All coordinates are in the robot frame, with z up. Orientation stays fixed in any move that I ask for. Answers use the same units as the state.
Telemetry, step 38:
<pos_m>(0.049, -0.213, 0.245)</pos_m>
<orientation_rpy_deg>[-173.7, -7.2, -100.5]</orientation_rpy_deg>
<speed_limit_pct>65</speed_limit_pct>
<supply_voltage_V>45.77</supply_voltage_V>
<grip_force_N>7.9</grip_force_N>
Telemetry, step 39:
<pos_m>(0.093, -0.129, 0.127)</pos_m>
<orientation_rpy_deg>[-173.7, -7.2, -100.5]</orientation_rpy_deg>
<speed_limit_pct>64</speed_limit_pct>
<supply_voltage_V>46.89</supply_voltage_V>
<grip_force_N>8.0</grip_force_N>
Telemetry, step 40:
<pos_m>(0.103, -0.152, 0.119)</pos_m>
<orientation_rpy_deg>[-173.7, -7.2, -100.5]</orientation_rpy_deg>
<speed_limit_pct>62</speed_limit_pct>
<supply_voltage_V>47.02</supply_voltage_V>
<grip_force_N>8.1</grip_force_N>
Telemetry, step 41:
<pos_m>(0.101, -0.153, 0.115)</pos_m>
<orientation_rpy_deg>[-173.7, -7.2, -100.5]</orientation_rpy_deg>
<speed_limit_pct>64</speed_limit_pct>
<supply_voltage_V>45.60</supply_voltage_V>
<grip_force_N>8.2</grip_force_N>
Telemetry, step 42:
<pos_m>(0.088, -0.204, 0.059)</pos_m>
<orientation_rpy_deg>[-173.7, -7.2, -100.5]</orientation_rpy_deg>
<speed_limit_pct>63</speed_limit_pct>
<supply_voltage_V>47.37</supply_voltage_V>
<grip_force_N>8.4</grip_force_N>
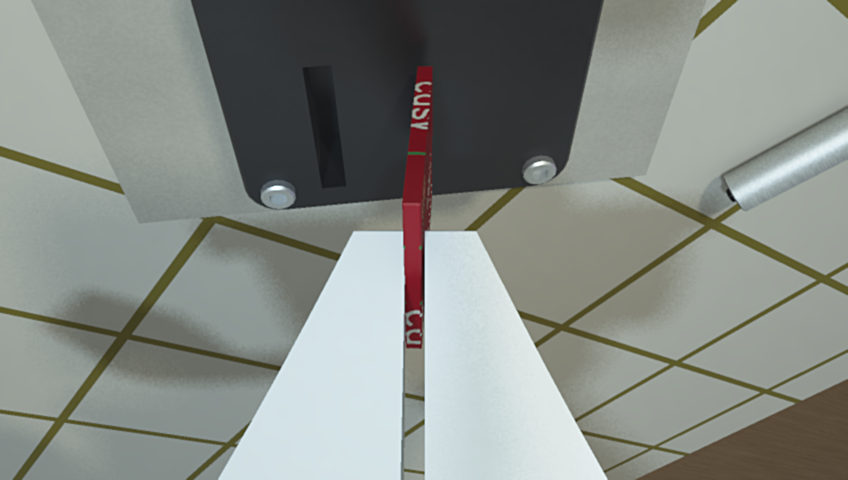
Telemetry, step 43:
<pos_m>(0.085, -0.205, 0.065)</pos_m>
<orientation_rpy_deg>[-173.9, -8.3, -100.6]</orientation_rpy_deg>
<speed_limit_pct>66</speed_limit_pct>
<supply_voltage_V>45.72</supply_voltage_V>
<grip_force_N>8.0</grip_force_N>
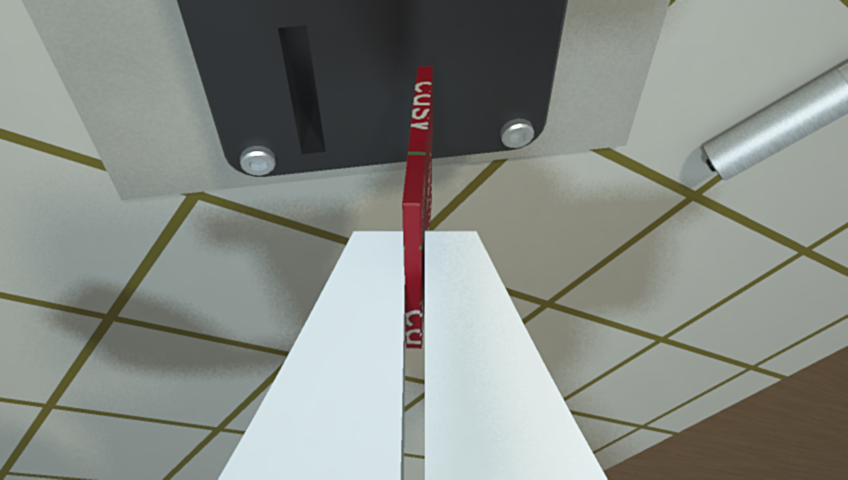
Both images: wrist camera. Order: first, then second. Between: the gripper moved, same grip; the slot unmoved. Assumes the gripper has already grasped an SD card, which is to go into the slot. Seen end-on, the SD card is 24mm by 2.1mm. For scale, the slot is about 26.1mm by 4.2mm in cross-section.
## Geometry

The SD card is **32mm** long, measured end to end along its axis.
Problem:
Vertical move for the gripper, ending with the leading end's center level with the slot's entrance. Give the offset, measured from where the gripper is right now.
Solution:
(0.000, 0.000, -0.011)
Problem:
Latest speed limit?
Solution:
66%
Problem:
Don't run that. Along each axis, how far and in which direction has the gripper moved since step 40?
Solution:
(-0.018, -0.053, -0.054)
